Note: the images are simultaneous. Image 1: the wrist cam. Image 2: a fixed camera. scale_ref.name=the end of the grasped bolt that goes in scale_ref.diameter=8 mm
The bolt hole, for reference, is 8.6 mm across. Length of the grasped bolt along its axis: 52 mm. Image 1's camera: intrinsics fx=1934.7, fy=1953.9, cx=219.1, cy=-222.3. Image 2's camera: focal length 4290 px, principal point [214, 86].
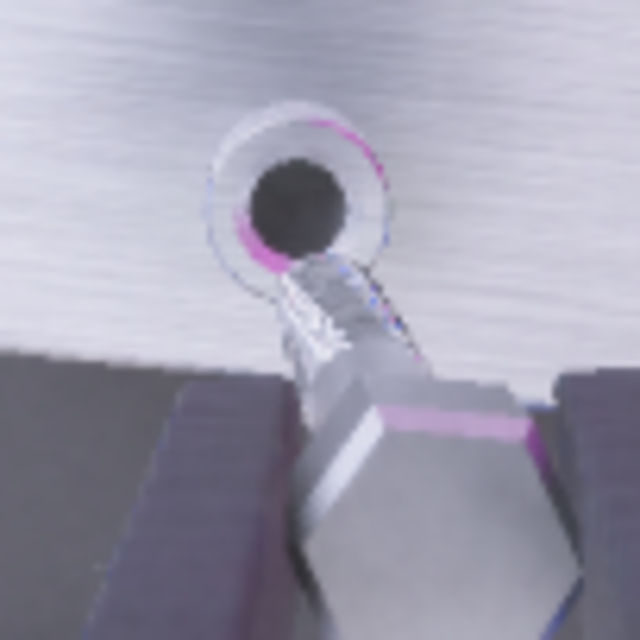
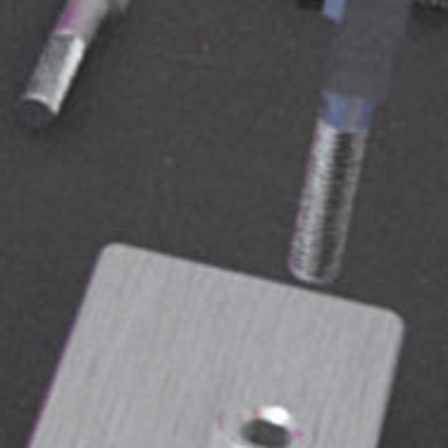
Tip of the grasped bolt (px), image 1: [328, 306]
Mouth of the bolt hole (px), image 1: [298, 211]
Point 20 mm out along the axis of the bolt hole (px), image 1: [301, 257]
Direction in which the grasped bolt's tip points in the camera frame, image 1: [-0.04, 0.06, 1.00]
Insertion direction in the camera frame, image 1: [0.03, 0.05, 1.00]
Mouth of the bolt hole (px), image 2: [267, 427]
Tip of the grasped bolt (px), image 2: [312, 270]
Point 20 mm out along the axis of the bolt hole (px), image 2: [290, 325]
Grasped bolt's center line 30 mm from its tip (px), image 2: [347, 102]
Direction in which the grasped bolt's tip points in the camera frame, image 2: [-0.17, 0.88, 0.45]
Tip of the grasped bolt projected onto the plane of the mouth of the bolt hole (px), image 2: [277, 423]
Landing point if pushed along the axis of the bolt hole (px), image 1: [318, 229]

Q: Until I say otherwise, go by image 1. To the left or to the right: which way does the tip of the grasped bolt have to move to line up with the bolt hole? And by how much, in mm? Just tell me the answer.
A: Left, 2 mm

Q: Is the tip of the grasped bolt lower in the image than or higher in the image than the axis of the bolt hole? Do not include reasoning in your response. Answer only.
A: Lower

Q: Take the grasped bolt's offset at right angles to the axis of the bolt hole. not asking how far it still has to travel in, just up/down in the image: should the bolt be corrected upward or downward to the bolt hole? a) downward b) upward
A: b

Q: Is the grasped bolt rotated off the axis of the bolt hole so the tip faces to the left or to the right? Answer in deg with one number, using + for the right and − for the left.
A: -3.9
